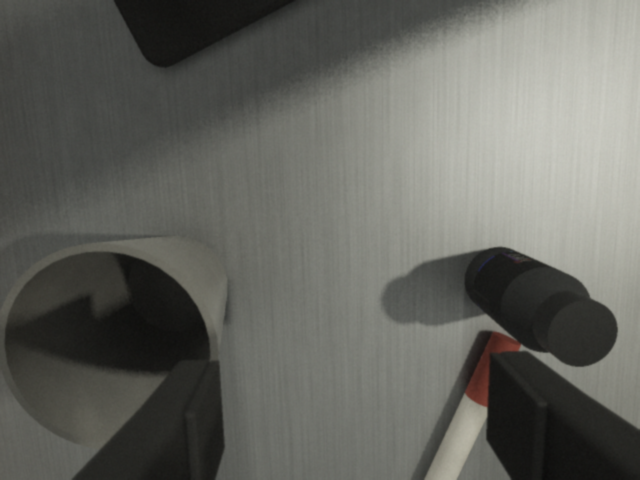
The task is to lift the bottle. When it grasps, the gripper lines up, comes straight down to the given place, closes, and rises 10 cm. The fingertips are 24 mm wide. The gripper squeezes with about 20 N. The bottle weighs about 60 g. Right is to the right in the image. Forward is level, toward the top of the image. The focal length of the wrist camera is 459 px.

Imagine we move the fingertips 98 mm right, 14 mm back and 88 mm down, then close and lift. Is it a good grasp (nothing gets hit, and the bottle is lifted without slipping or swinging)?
Yes.
